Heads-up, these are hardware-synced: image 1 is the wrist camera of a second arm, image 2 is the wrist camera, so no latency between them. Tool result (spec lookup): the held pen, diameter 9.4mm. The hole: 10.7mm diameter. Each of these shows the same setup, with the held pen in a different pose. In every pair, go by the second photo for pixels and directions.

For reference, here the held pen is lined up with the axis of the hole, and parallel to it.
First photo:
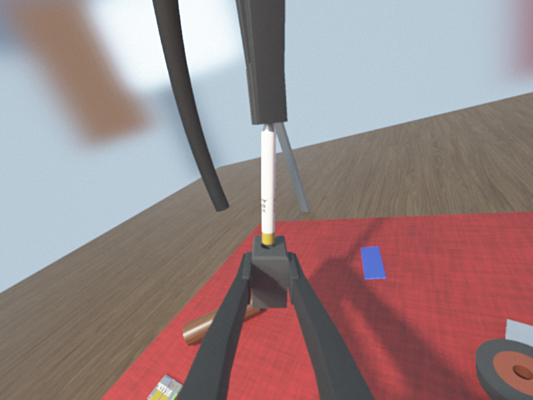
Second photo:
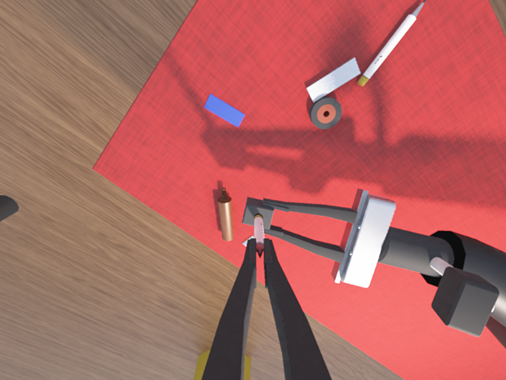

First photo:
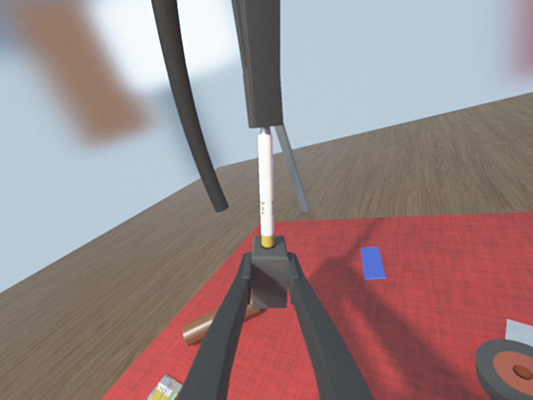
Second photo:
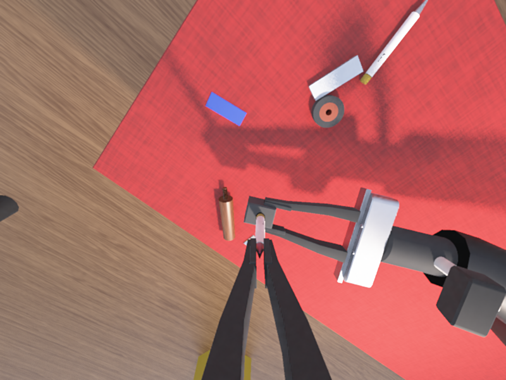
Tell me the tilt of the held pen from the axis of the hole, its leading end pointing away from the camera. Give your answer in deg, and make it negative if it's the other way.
-0.9
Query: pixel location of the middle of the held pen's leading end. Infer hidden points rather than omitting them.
(260,217)
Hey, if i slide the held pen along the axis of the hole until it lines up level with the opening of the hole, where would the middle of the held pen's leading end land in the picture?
(260,217)

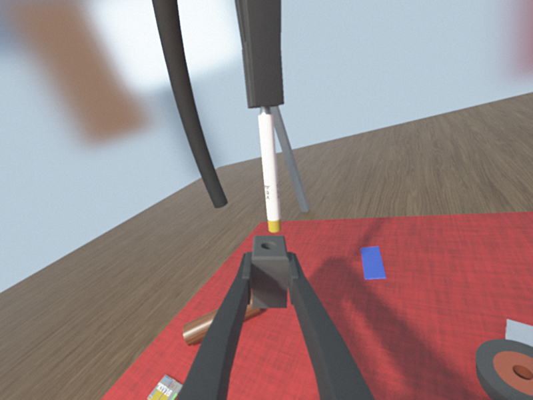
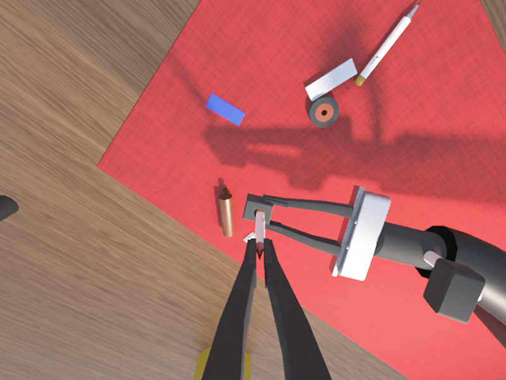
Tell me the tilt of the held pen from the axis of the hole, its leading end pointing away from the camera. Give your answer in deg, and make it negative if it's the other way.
-4.7
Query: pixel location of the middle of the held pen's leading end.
(260,212)
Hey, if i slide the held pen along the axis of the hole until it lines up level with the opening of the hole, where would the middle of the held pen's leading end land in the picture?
(260,209)
